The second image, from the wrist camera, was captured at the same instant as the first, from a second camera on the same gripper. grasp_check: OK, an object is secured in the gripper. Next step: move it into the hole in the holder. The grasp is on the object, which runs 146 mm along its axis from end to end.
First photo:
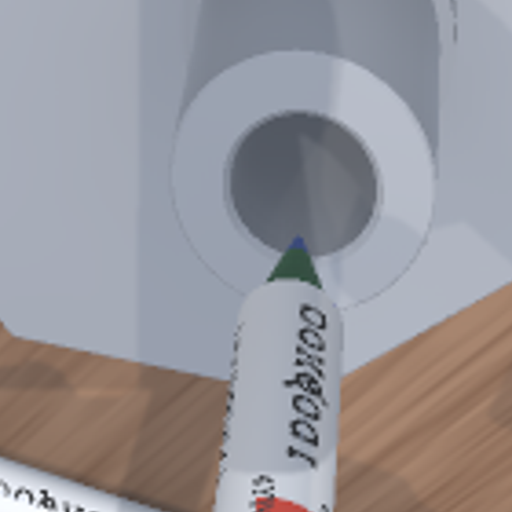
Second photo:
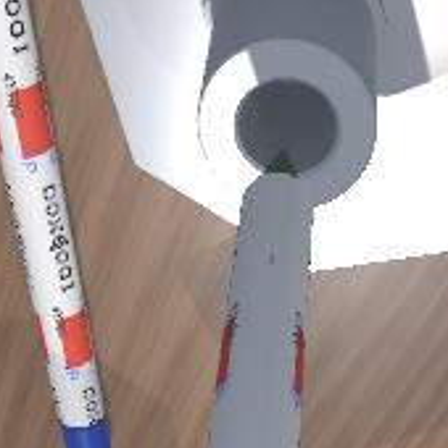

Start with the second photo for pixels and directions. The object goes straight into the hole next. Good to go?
Yes. It's lined up and straight, so guide it straight in.
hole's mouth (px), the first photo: (303, 192)
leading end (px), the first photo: (298, 241)
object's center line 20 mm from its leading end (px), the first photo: (288, 350)
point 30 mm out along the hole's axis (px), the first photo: (286, 349)
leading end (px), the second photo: (283, 152)
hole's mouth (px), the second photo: (287, 130)
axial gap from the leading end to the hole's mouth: 9 mm
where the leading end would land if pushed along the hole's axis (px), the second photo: (285, 125)
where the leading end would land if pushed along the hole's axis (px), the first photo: (303, 199)
